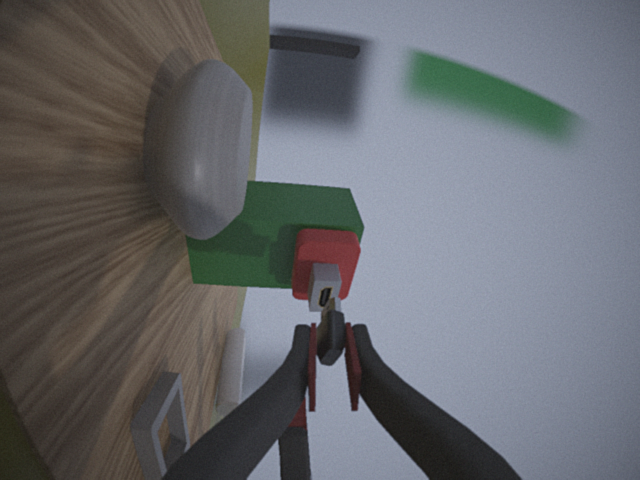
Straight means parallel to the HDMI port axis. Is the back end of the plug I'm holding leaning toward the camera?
Yes.
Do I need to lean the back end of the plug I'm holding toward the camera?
No.
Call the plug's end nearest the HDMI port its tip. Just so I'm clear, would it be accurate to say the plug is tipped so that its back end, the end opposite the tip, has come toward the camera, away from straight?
Yes
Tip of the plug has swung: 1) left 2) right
2
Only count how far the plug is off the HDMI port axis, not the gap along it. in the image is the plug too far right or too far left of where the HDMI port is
too far right
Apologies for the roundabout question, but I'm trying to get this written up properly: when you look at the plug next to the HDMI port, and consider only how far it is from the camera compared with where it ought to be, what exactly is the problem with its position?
It's too close to the camera
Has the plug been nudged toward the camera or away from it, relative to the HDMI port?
Toward it
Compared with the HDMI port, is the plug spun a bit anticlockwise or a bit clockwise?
clockwise
